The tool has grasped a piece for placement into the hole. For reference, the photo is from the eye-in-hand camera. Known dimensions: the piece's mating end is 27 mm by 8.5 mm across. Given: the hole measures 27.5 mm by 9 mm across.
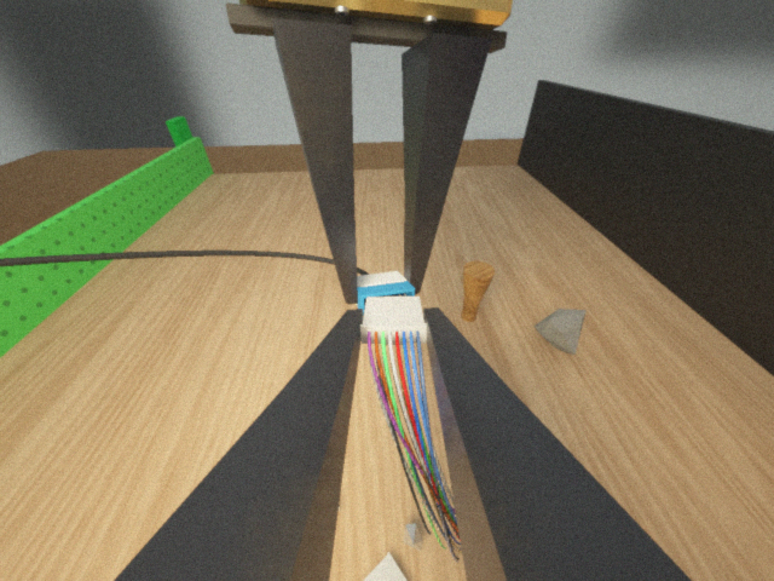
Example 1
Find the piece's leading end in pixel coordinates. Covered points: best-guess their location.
[393, 303]
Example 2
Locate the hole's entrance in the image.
[388, 302]
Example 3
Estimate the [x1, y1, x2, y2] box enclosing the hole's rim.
[363, 291, 412, 313]
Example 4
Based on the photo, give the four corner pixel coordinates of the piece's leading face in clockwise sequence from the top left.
[367, 296], [419, 296], [418, 310], [367, 311]
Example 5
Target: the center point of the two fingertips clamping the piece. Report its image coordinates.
[393, 315]
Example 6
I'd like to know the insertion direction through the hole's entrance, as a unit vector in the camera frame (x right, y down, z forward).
[-0.29, -0.37, 0.88]
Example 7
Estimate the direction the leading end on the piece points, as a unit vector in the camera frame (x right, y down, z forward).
[0.02, -0.43, 0.90]
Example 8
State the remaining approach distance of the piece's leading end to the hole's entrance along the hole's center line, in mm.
7 mm
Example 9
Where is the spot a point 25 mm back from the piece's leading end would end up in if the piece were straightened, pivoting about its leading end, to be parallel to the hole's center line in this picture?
[410, 326]
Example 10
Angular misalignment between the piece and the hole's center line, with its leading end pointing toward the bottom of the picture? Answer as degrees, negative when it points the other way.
-2.8
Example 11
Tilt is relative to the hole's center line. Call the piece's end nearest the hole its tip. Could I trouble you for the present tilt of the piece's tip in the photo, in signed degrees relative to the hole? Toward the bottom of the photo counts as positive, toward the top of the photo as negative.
-2.8°
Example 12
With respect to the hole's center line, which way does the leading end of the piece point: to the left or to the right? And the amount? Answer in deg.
right, 17.6 degrees
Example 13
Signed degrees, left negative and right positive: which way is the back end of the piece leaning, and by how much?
-17.6°
